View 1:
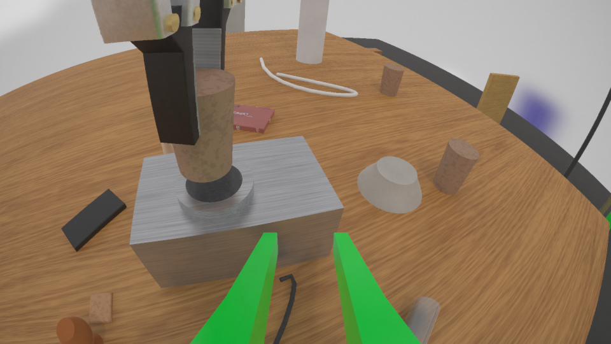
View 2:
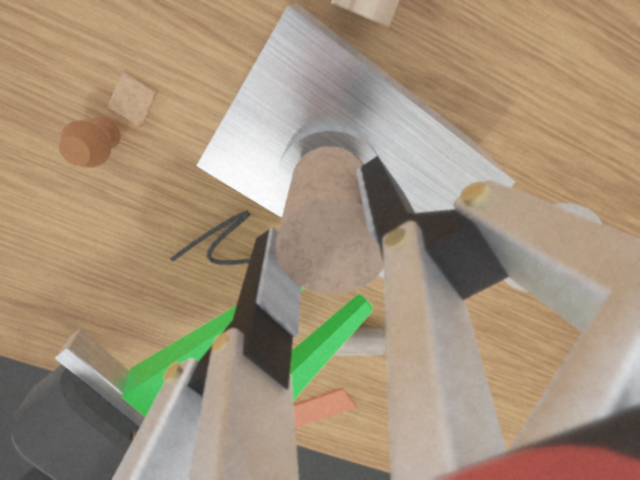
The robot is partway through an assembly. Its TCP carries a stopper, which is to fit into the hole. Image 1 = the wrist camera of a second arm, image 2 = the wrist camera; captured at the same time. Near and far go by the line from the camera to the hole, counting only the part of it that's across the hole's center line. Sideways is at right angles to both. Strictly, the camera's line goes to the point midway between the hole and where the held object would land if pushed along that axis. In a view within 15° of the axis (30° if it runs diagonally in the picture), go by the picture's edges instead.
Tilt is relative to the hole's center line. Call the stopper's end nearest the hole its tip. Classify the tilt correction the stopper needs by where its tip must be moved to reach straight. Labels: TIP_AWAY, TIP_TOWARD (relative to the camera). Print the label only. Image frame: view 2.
TIP_AWAY
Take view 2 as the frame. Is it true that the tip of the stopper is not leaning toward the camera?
No
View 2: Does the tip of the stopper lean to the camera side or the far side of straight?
It leans to the camera side, by 2.1°.
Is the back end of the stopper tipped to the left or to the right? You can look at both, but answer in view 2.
right
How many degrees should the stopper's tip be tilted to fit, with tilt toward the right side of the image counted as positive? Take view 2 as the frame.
1.5°
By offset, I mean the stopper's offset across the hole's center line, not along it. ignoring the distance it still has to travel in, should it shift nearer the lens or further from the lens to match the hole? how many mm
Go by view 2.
further from the lens, 4.3 mm
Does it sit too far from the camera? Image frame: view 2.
No.
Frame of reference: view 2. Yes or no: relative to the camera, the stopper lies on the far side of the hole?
No
